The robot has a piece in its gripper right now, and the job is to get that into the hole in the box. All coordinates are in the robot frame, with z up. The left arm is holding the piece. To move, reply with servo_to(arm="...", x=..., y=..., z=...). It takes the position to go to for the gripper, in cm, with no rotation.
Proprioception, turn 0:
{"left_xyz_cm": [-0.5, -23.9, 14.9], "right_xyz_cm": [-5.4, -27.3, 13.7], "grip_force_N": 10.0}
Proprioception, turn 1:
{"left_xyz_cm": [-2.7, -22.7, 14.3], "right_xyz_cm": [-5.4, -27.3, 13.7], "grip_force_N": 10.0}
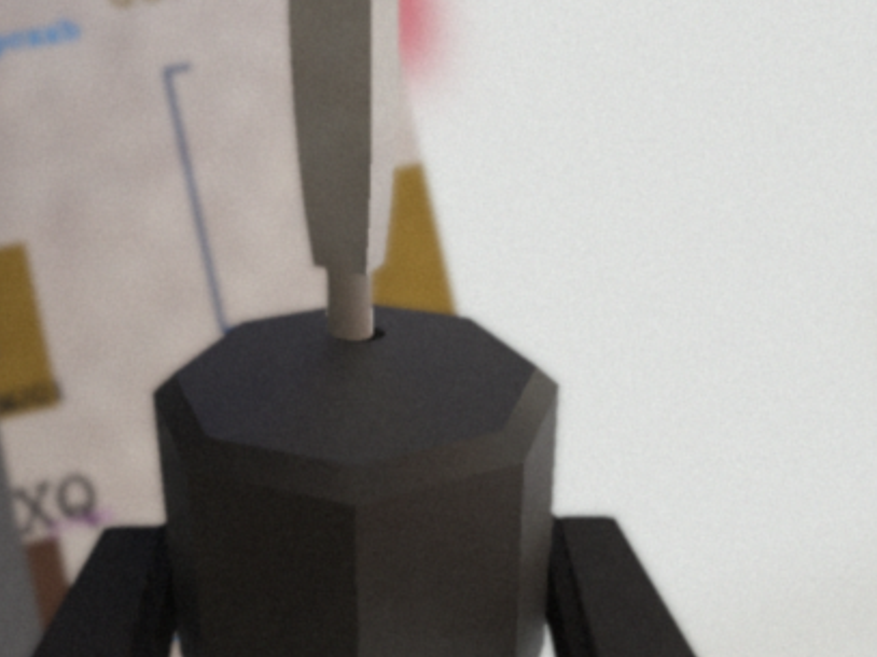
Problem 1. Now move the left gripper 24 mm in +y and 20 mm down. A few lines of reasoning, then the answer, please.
Now at [-2.7, -22.7, 14.3]
Move by [0.0, 2.4, -2.0]
x: -2.7 + 0.0 = -2.7
y: -22.7 + 2.4 = -20.3
z: 14.3 - 2.0 = 12.3
Answer: servo_to(arm="left", x=-2.7, y=-20.3, z=12.3)
